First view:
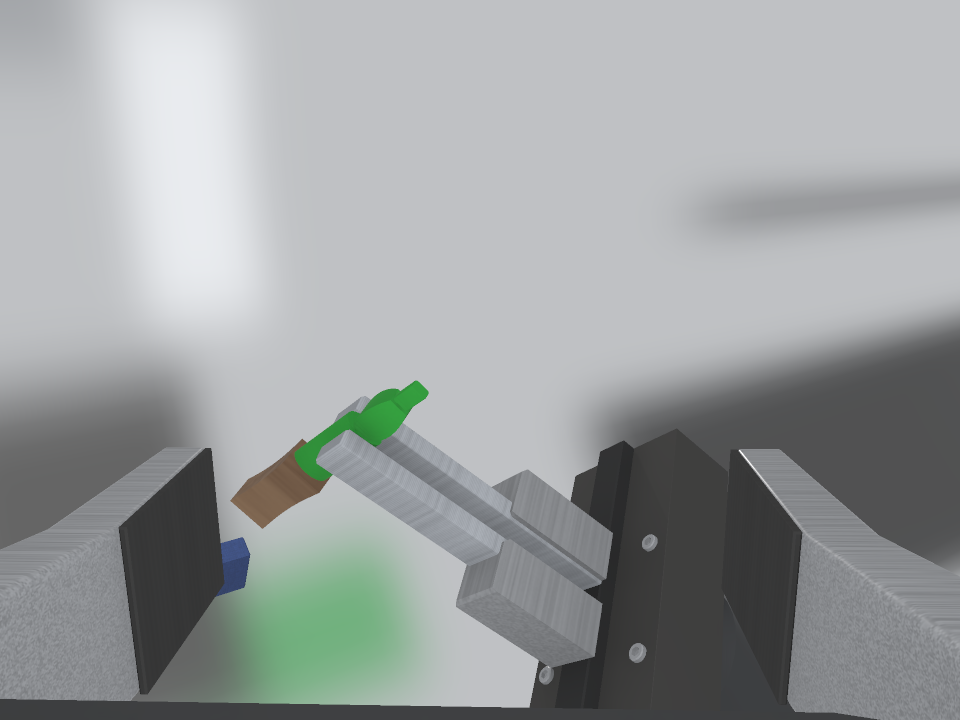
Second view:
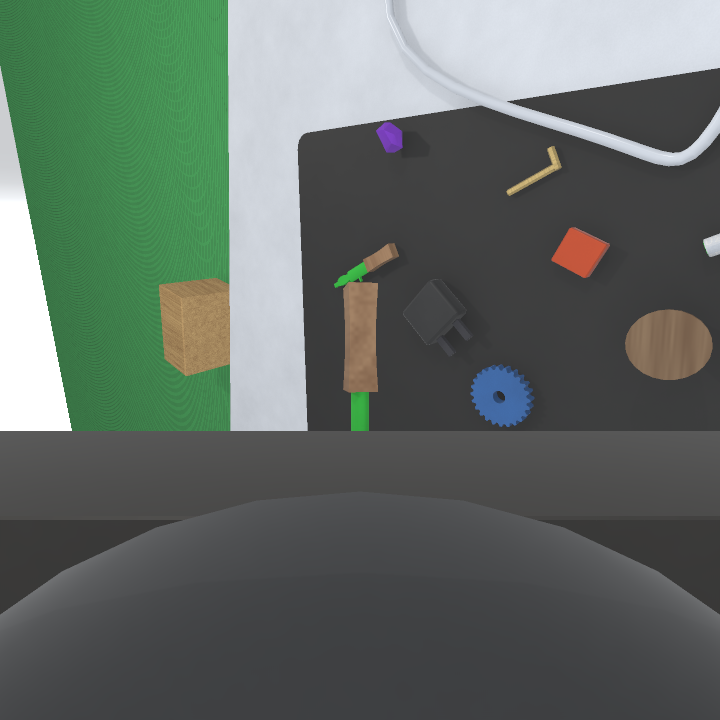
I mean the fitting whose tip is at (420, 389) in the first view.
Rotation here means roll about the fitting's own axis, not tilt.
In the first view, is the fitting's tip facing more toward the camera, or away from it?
Toward
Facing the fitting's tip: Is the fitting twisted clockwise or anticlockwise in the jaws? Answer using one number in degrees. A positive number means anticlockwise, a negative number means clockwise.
-10
